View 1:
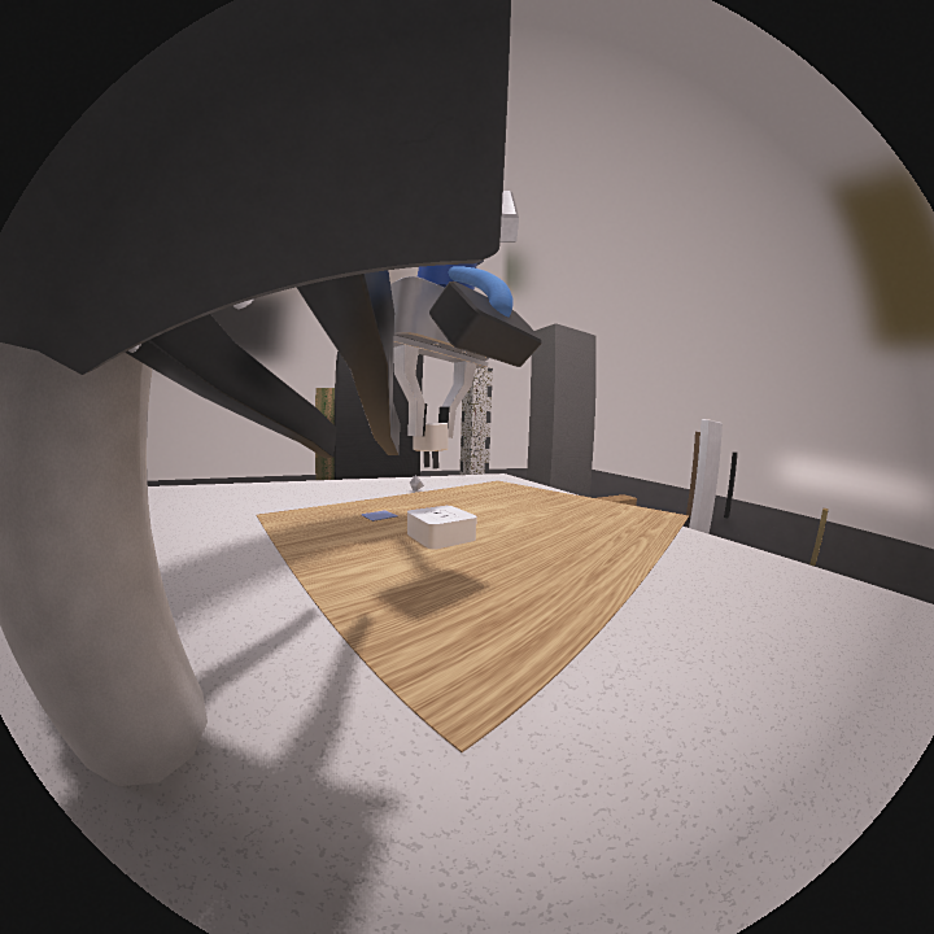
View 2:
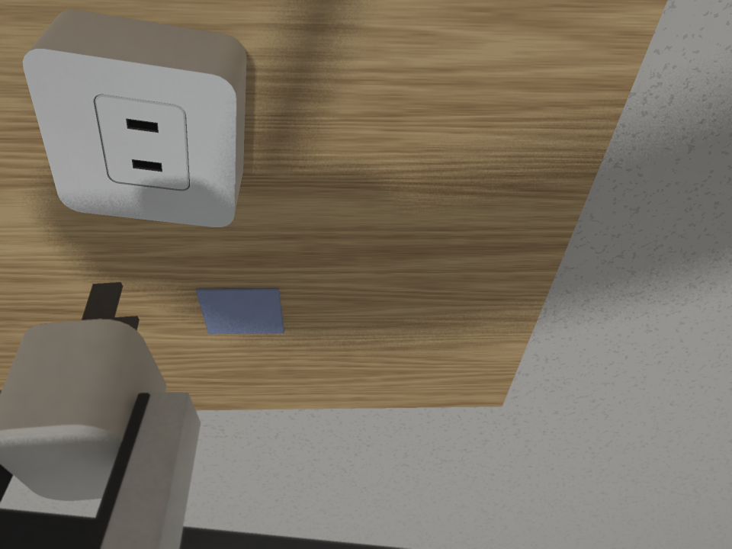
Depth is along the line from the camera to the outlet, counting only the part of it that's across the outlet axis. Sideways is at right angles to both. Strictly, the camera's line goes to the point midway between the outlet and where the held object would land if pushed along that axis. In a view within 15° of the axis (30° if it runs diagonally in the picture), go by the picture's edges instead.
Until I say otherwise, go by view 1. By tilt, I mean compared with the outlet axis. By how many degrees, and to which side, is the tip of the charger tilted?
3° to the right
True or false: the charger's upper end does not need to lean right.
false
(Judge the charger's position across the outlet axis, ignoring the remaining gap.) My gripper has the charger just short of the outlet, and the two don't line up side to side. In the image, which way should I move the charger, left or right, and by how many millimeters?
Right, 9.4 mm
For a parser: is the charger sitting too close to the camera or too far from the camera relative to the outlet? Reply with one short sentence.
It is too far from the camera.
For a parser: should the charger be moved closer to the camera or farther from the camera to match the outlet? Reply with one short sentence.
It should be moved closer to the camera.
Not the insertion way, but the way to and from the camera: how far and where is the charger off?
12.9 mm too far from the camera
